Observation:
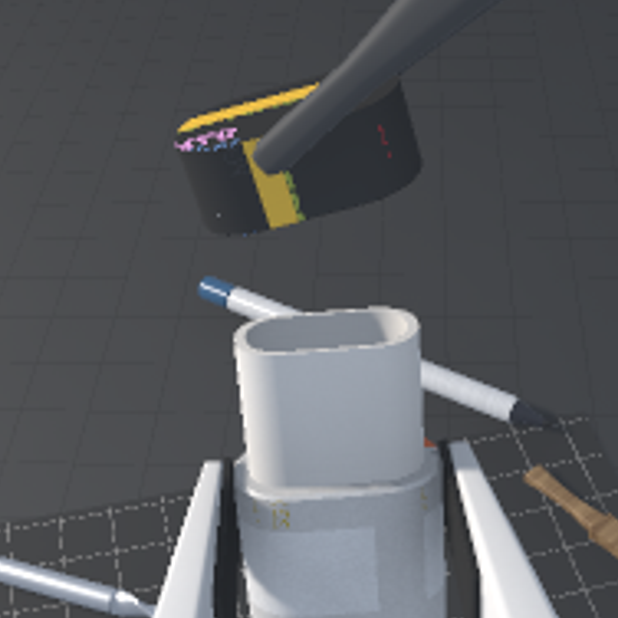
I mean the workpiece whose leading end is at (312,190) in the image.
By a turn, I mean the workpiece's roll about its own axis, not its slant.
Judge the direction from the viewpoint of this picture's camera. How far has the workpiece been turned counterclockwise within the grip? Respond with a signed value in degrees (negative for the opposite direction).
11
